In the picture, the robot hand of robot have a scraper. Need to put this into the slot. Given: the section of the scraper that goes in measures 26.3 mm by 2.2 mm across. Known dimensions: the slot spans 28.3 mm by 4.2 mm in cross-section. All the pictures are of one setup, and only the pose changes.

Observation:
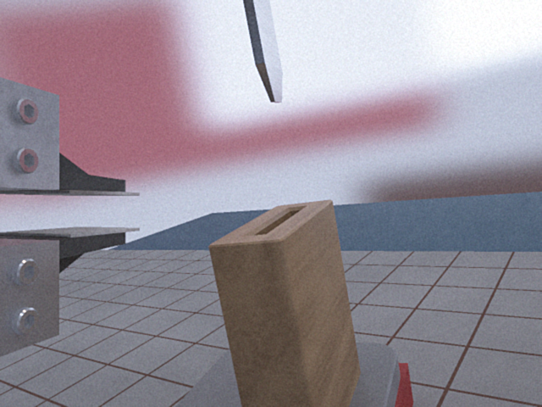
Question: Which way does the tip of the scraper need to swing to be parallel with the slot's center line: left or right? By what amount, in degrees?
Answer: 1° left
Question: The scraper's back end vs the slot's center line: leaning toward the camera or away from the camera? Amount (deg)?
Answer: 1° toward
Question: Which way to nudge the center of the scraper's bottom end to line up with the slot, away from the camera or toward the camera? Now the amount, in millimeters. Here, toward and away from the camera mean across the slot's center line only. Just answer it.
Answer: 3 mm toward
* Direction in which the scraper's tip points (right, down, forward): [0.19, 0.97, 0.17]
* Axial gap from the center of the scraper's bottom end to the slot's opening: 28 mm

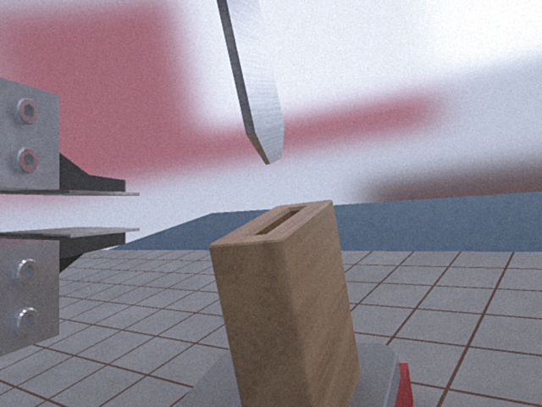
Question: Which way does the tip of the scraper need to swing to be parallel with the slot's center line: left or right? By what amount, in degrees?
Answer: 2° left
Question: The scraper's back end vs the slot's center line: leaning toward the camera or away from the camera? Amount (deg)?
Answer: 2° toward
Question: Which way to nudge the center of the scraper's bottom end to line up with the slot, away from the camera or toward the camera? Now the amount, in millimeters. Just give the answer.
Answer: 2 mm toward
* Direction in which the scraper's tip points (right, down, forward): [0.21, 0.96, 0.18]
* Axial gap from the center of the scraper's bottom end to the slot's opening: 14 mm

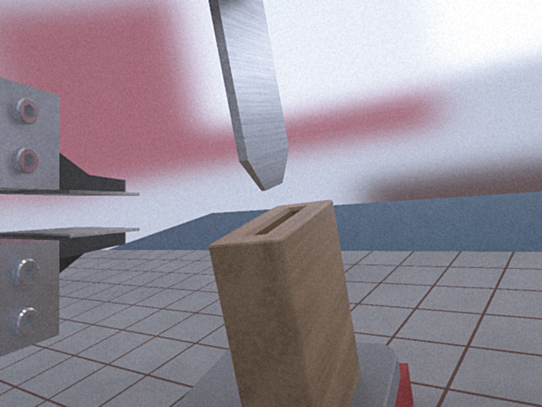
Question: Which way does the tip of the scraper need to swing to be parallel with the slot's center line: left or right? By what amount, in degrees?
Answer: 0°
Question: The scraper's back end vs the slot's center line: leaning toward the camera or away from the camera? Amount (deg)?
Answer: 0°
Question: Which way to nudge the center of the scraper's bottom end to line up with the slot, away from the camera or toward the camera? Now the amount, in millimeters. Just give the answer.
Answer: 0 mm
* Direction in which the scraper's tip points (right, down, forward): [0.18, 0.97, 0.14]
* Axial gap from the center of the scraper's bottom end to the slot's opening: 8 mm

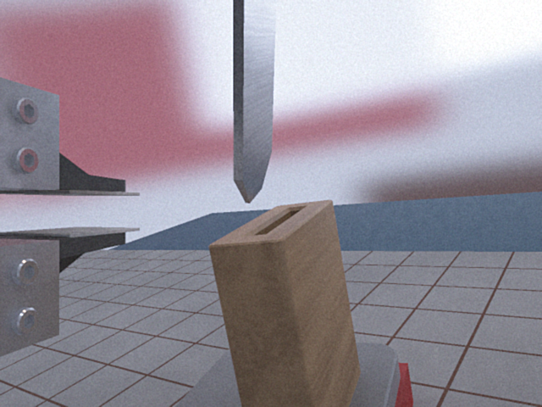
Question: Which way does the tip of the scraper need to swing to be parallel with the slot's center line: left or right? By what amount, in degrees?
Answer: 11° right
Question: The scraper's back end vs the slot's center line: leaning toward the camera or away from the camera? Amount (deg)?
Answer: 13° toward
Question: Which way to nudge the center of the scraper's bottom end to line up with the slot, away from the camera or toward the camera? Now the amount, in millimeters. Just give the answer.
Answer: 1 mm toward
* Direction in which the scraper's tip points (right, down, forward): [-0.03, 0.93, 0.36]
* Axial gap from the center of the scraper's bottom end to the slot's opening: 7 mm

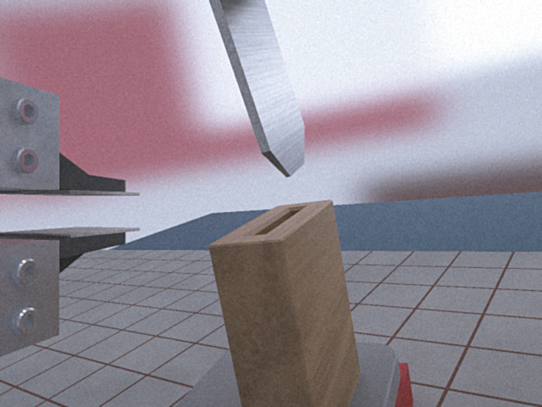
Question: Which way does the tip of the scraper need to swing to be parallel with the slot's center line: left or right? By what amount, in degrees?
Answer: 8° left
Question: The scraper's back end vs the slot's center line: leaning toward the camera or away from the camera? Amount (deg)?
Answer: 6° toward
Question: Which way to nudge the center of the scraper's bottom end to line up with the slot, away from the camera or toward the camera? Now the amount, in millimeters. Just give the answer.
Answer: 2 mm away
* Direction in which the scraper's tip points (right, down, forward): [0.32, 0.92, 0.23]
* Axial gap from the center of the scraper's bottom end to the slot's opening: 11 mm

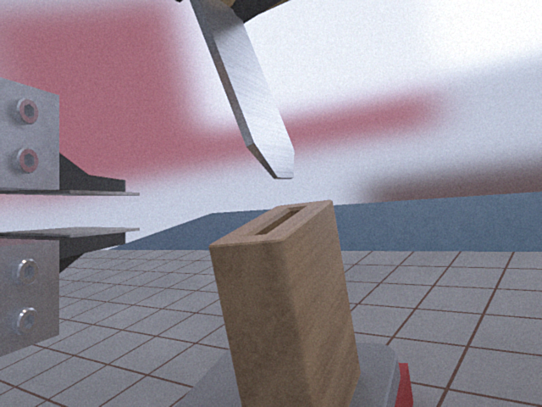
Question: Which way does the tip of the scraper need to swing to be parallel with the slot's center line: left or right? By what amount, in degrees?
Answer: 11° left
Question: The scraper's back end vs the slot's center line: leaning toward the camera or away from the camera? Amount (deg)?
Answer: 14° away
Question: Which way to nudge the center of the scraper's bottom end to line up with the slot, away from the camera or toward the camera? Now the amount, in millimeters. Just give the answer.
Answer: 1 mm toward
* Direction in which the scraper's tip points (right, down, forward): [0.36, 0.93, -0.10]
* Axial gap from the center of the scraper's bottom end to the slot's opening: 10 mm

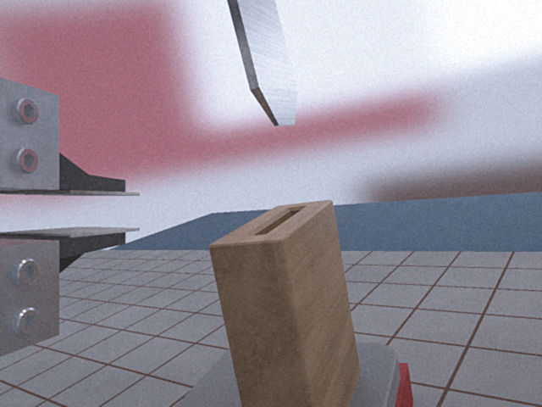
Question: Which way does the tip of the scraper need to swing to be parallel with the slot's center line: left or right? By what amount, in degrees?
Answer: 4° left
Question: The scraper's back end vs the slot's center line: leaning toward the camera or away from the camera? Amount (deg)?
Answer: 3° away
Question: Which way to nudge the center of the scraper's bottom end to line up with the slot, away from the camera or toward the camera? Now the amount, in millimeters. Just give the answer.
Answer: 2 mm away
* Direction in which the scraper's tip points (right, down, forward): [0.25, 0.96, 0.09]
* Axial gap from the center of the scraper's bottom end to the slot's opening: 22 mm

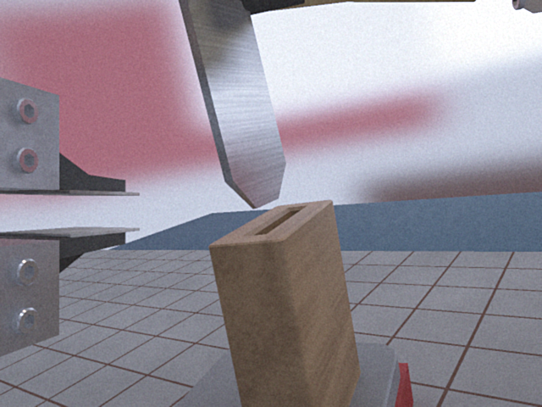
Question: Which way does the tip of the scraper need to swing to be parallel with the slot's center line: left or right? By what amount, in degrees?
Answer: 3° left
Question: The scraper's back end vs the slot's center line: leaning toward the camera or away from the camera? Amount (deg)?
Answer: 2° away
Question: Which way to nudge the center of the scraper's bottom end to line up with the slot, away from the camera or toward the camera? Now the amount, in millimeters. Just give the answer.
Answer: 1 mm away
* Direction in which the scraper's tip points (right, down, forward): [0.24, 0.96, 0.11]
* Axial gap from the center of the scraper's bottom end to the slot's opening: 5 mm
